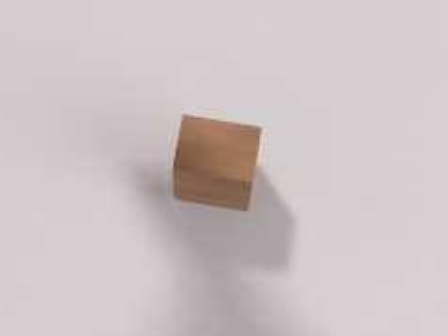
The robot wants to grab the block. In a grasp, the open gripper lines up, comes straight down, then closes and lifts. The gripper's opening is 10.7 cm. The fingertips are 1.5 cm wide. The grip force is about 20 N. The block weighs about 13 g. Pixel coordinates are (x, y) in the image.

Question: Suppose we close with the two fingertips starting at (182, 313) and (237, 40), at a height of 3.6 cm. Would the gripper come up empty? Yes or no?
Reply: Yes
